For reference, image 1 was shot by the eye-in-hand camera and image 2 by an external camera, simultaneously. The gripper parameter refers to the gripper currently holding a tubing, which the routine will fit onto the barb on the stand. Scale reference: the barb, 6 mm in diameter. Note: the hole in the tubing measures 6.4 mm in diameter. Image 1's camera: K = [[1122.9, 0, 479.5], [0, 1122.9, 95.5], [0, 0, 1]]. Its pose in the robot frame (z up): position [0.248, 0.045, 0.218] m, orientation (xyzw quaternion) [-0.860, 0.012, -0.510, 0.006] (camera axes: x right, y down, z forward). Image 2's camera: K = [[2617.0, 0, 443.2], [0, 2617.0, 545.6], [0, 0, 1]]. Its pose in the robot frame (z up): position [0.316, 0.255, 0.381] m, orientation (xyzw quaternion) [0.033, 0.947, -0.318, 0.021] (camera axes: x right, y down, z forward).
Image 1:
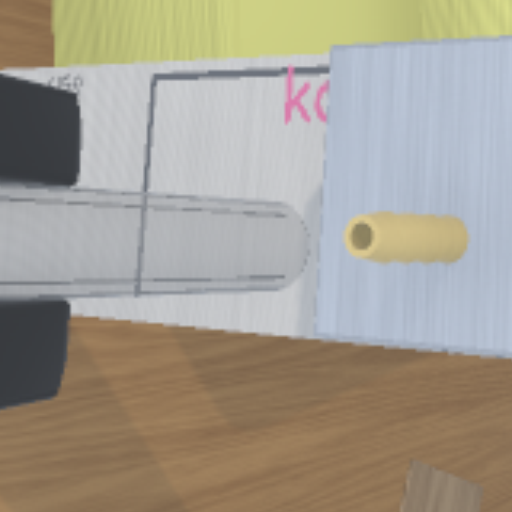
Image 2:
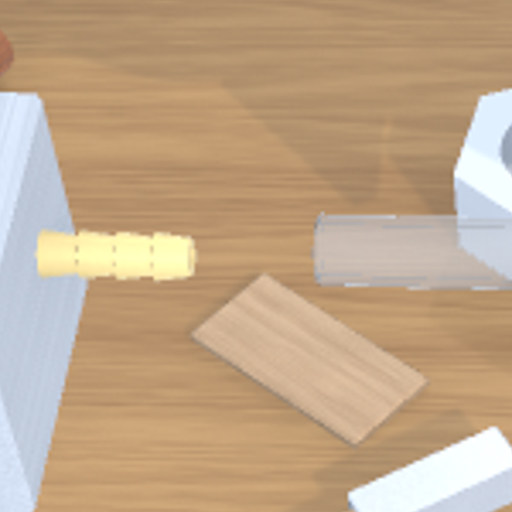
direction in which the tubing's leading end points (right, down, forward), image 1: [0.48, 0.13, 0.87]
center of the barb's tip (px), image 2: [191, 257]
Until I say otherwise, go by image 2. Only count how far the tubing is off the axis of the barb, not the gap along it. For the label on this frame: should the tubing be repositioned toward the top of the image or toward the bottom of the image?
Bottom
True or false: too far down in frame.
False
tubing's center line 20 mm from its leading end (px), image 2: [479, 253]
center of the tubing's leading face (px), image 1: [275, 246]
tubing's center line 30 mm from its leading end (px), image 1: [19, 241]
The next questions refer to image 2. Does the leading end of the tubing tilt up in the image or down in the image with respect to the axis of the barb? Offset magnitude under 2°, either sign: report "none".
none
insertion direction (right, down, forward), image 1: [0.48, 0.13, 0.87]
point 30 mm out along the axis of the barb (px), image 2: [432, 263]
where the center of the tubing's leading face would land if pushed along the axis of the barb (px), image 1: [366, 247]
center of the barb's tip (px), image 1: [361, 236]
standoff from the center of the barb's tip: 1.6 cm
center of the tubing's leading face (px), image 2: [318, 249]
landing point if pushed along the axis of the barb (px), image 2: [192, 246]
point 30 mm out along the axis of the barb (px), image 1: [165, 230]
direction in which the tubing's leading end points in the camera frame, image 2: [-0.99, -0.04, 0.10]
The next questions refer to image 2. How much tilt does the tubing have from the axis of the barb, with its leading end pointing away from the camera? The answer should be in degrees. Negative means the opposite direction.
0
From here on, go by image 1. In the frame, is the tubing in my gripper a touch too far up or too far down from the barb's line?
down
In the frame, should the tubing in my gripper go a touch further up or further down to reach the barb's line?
up
